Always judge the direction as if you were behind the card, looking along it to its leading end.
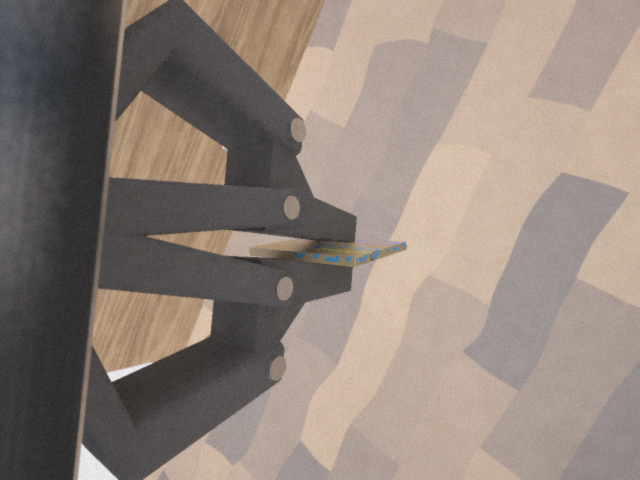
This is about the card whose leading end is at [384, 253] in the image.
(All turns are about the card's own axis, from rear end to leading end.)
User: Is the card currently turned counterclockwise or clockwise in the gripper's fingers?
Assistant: clockwise
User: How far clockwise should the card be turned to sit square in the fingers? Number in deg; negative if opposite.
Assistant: -11
